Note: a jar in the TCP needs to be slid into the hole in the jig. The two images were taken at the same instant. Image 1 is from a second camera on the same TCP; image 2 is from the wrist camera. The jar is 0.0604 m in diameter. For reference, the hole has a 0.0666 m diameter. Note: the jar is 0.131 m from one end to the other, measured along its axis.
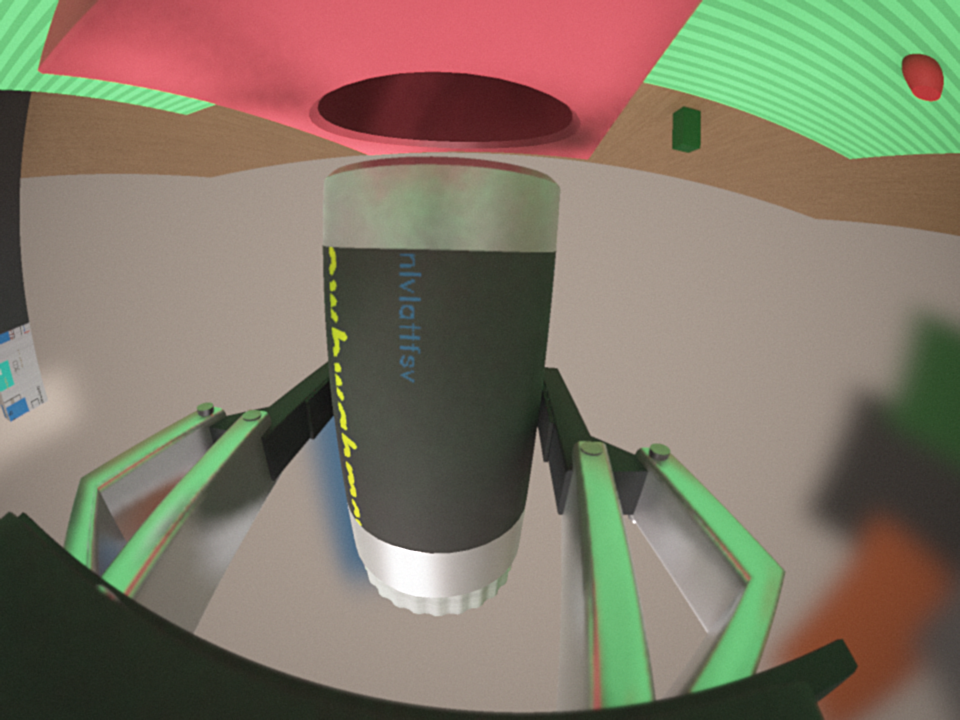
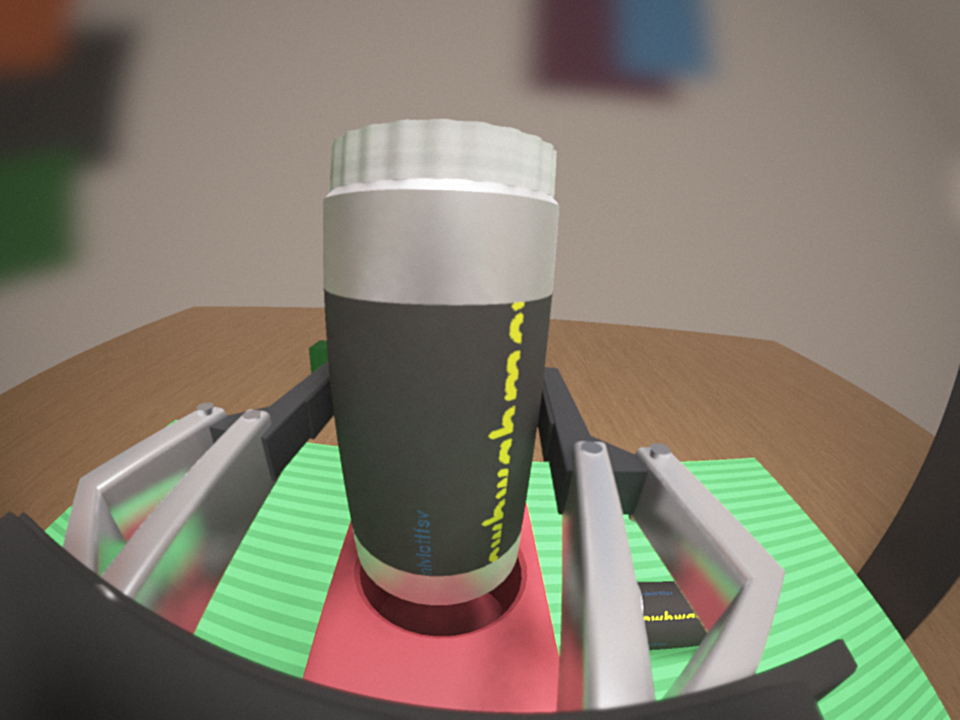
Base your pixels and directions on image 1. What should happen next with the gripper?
It's lined up and straight, so slide it straight in.
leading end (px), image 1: (442,176)
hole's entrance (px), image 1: (444,121)
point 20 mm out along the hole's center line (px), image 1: (440,193)
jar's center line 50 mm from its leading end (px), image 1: (436,358)
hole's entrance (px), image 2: (440,565)
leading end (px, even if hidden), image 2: (437,543)
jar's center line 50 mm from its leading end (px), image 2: (436,432)
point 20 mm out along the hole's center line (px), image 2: (440,532)
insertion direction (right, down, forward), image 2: [-0.05, 0.94, 0.33]
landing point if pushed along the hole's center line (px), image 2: (438,568)
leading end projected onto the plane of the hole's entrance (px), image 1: (446,120)
